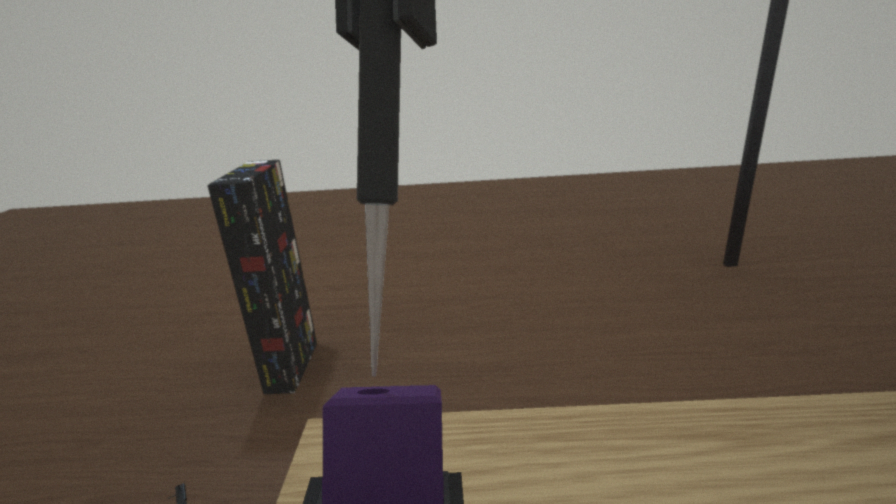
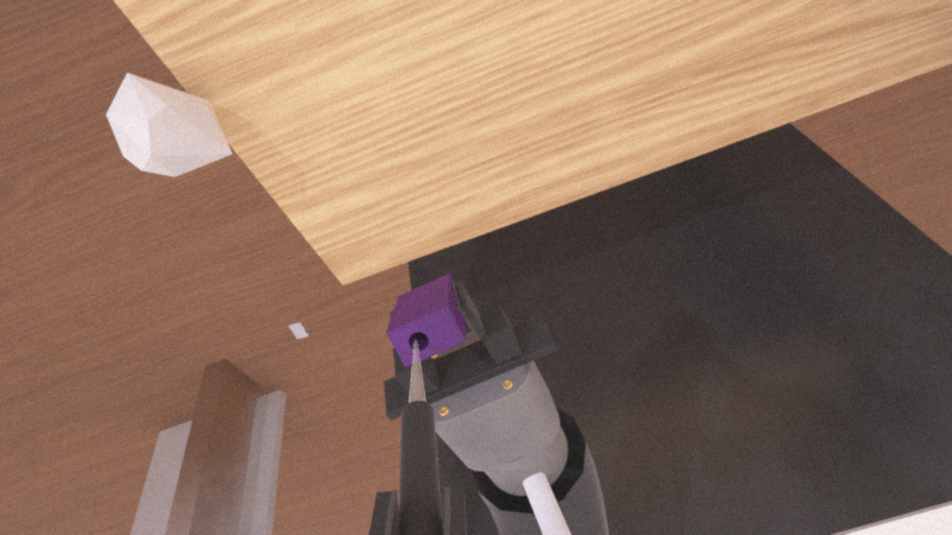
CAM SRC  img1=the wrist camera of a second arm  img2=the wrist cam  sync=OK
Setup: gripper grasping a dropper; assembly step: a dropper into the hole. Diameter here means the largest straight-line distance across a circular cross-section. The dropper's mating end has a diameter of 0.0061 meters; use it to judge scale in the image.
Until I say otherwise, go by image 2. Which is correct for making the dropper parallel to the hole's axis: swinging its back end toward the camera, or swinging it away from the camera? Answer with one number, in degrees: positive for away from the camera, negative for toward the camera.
-5

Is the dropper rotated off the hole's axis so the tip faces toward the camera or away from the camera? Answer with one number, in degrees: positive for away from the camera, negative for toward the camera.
-5

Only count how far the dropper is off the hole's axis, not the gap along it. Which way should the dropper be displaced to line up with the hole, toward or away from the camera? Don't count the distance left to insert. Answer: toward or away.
away

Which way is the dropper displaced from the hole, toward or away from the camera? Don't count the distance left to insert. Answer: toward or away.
toward

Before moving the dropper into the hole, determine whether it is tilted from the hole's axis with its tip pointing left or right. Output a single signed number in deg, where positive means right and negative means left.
-6

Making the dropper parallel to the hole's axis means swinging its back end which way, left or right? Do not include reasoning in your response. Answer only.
left
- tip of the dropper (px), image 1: (374, 375)
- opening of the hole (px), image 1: (373, 391)
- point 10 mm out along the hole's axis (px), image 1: (373, 350)
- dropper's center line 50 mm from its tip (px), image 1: (377, 177)
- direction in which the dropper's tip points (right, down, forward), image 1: [-0.02, 1.00, 0.03]
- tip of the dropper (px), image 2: (415, 341)
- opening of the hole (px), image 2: (418, 341)
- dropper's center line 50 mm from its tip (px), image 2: (418, 426)
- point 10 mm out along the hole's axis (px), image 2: (416, 352)
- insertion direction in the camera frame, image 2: [-0.03, -0.28, 0.96]
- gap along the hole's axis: 3.6 mm
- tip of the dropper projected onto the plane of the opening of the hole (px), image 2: (416, 337)
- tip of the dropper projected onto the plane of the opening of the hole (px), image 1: (374, 390)
